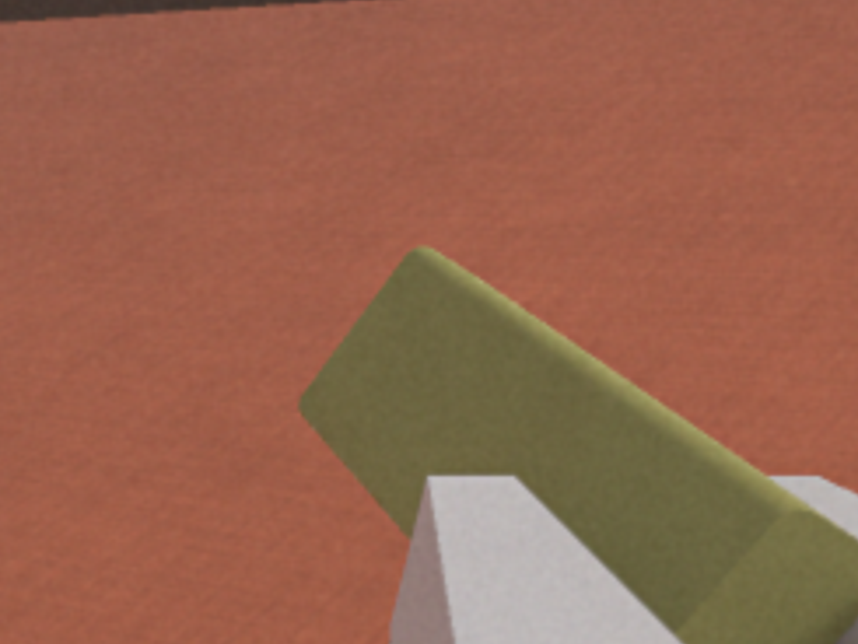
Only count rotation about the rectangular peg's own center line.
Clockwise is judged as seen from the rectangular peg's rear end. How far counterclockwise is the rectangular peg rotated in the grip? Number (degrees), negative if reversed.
-30
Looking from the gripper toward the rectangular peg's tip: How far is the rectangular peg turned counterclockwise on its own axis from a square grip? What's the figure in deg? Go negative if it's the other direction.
-30
